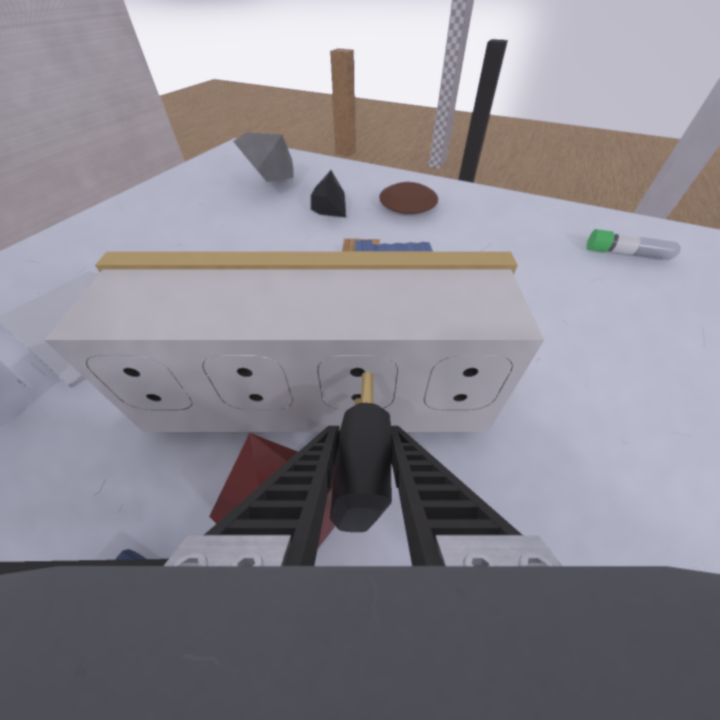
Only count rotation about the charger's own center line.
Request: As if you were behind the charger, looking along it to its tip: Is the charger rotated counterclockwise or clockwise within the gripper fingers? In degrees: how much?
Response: Clockwise, 10°
